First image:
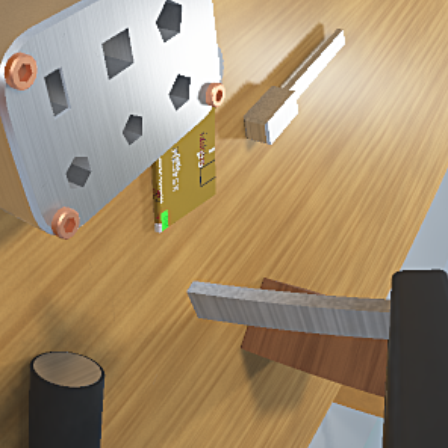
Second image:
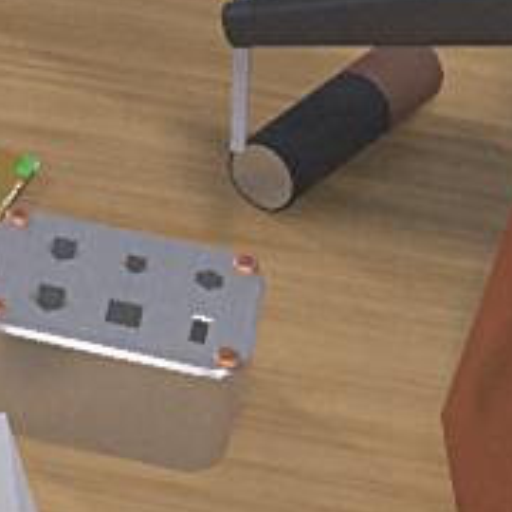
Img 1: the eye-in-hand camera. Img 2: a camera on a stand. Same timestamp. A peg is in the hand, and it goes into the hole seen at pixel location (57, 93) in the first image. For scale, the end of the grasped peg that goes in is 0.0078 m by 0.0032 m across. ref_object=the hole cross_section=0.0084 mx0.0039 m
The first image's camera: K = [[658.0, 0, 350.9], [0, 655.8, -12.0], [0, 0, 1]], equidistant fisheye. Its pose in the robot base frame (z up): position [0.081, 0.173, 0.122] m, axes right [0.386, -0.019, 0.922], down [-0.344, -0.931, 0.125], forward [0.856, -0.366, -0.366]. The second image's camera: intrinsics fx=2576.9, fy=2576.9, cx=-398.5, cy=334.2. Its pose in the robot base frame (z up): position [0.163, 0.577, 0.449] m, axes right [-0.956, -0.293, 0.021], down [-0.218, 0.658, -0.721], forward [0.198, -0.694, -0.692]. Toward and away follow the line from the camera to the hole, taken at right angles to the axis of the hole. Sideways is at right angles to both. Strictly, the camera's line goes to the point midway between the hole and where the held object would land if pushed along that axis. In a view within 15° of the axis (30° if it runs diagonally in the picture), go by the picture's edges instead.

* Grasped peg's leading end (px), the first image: (195, 299)
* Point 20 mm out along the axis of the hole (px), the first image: (138, 118)
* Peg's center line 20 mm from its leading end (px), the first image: (286, 311)
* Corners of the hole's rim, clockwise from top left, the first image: (45, 77), (60, 68), (69, 107), (55, 117)
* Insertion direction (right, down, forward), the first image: [-0.92, -0.12, 0.37]
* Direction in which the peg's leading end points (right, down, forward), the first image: [-0.96, 0.07, 0.29]
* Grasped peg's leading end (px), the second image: (239, 140)
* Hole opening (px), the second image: (199, 329)
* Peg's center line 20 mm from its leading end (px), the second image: (241, 81)
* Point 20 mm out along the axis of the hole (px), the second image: (215, 266)
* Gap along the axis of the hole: 23.5 mm
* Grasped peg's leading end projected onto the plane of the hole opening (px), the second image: (221, 214)
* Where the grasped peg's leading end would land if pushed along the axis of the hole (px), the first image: (107, 261)
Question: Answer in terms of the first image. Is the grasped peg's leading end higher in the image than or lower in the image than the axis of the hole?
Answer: Lower
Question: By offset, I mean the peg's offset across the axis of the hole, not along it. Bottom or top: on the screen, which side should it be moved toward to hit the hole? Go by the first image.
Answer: top
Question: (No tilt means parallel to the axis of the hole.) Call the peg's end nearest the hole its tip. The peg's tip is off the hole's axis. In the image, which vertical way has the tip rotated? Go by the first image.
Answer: Down
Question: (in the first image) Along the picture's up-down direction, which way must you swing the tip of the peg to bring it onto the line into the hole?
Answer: Upward
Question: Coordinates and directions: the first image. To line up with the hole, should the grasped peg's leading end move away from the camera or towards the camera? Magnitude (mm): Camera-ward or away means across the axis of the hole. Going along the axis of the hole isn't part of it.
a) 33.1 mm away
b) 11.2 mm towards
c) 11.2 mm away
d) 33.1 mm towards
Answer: d
